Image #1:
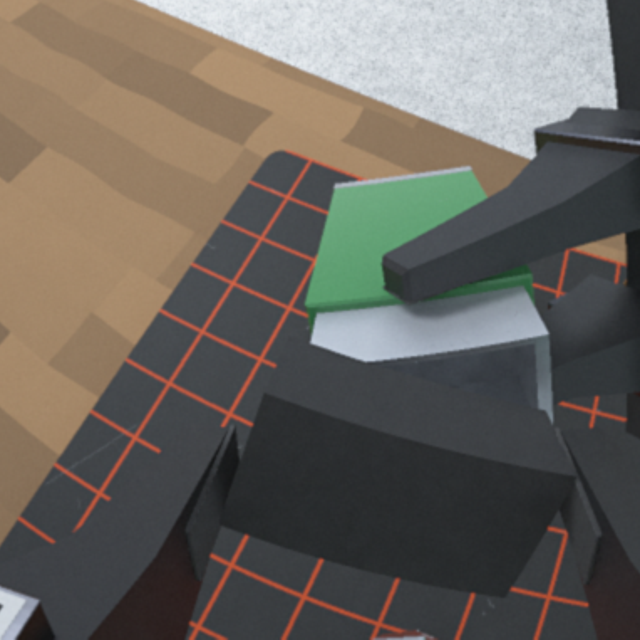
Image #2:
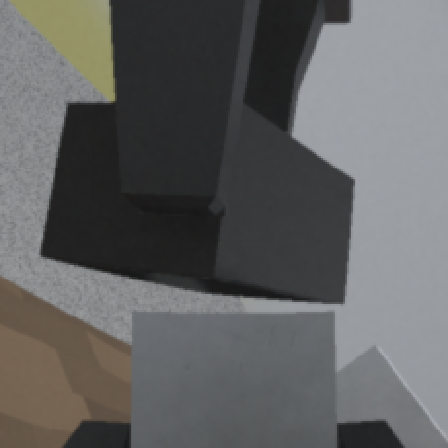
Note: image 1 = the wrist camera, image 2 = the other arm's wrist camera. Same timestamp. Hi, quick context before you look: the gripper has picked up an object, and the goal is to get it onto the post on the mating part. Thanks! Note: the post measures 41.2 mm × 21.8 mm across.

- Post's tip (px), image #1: (434, 405)
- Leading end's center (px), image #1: (394, 439)
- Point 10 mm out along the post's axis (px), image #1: (439, 439)
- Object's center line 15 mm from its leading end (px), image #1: (394, 487)
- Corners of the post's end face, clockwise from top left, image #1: (305, 367), (548, 334), (553, 432), (327, 463)
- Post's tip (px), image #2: (233, 313)
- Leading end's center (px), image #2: (209, 288)
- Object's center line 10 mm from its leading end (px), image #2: (217, 222)
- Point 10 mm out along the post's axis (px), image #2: (233, 241)
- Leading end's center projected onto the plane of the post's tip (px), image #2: (208, 313)
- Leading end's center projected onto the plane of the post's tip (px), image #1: (394, 426)

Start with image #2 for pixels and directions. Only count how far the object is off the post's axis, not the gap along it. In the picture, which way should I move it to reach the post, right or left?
right

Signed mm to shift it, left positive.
-3 mm

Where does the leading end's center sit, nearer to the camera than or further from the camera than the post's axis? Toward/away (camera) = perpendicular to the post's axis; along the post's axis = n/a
Further

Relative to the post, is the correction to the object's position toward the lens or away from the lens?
Toward the lens

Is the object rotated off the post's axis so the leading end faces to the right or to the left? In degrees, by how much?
7 degrees left

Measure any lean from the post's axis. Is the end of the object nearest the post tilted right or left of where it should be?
left

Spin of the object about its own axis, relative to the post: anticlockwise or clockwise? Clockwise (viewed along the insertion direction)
Clockwise

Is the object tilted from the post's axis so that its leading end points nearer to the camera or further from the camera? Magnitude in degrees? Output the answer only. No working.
1 degree nearer

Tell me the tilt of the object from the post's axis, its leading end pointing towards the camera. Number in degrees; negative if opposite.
+1

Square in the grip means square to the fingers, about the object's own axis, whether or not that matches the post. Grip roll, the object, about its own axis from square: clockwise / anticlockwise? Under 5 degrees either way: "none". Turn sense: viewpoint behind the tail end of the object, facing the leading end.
Clockwise

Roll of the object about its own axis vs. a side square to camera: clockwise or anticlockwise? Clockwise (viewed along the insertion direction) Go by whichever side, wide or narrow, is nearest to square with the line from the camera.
Clockwise
